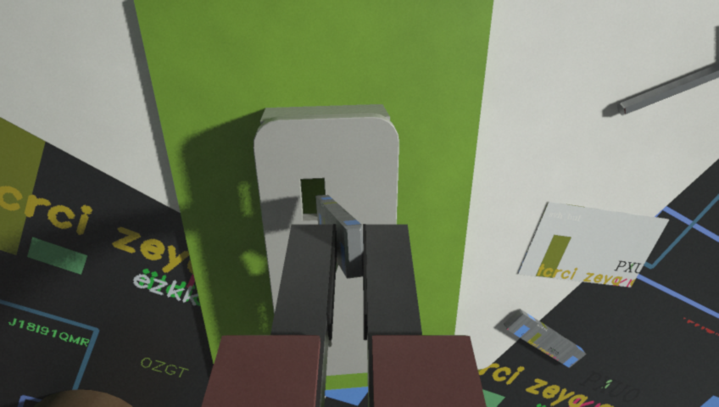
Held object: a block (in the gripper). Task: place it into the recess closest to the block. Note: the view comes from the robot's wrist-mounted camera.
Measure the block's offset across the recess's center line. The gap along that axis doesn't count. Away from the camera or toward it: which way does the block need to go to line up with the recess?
toward

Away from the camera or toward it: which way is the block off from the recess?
away

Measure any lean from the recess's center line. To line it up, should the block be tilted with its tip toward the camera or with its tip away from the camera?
Tilt it 18° with its tip toward the camera.

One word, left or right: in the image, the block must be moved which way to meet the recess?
left

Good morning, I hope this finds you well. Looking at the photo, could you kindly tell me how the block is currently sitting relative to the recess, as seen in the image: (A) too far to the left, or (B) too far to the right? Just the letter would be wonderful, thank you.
B

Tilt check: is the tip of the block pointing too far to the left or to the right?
left

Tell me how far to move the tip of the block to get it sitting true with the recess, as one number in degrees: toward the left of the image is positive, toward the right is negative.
-7°
